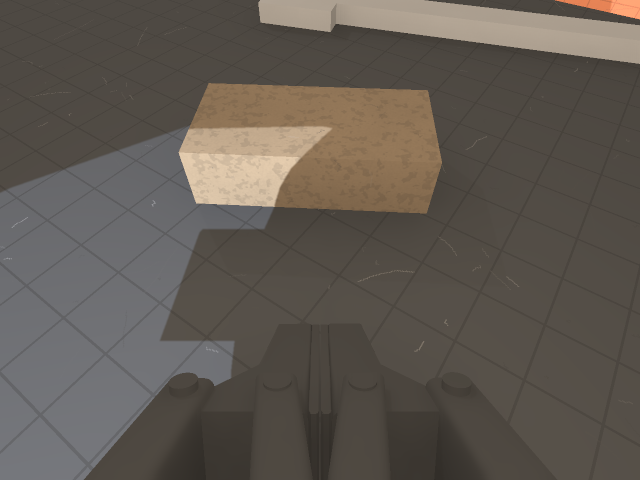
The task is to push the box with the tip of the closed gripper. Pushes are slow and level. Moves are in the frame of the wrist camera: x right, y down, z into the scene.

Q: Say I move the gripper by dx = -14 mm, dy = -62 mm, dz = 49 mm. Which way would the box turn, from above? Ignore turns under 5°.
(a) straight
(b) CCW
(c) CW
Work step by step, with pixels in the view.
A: The push goes from (320, 368) to (282, 153).
In the view, it goes mostly up.
The center of mass is at (313, 145).
The push's line passes left of the center of mass.
Pushing up, left of the center of mass, turns it clockwise.
Answer: c
